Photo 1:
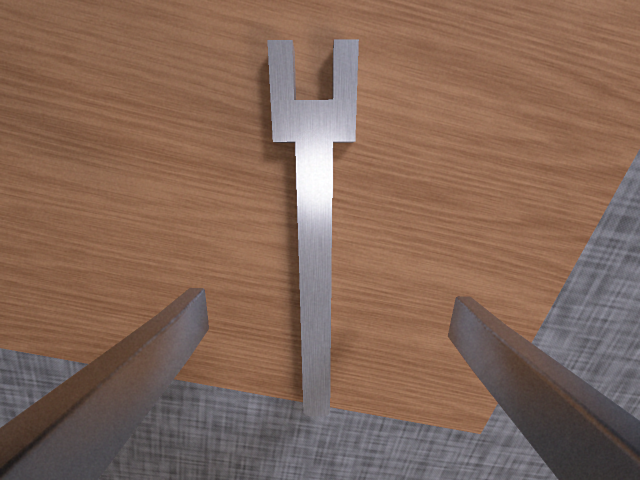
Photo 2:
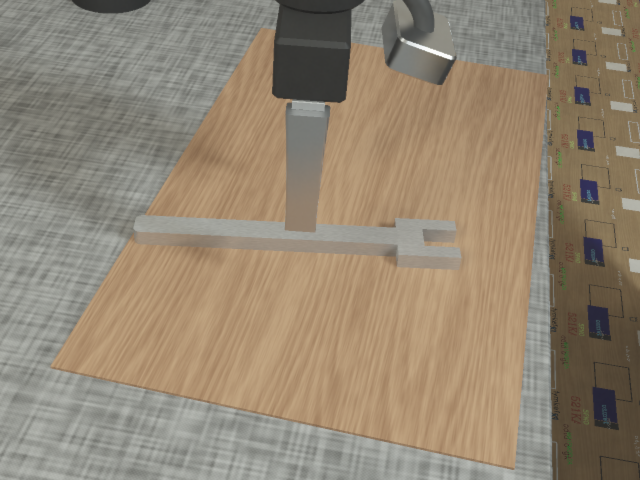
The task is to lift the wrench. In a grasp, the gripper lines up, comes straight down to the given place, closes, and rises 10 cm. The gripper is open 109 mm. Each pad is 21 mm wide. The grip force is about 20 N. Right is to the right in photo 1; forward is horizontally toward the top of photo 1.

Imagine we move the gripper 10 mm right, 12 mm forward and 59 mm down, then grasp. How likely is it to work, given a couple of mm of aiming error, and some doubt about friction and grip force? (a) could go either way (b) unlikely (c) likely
c

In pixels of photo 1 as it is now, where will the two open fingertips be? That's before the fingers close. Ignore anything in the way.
(259, 243) and (426, 249)
